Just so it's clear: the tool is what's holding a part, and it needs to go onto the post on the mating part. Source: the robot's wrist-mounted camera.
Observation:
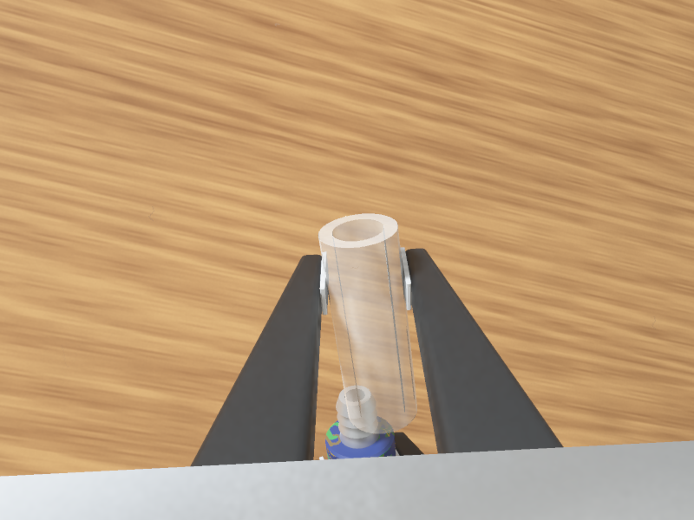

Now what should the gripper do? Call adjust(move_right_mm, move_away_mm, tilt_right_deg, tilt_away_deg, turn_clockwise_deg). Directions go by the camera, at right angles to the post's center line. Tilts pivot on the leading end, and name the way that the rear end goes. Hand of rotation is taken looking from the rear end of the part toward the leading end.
adjust(-6.0, 8.9, 2, 0, 0)
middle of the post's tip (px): (354, 395)
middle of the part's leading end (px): (382, 410)
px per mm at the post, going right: 4.2
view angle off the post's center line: 52°
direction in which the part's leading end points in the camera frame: [0.13, 0.89, 0.45]
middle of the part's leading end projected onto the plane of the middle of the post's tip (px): (383, 417)
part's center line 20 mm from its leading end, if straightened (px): (375, 336)
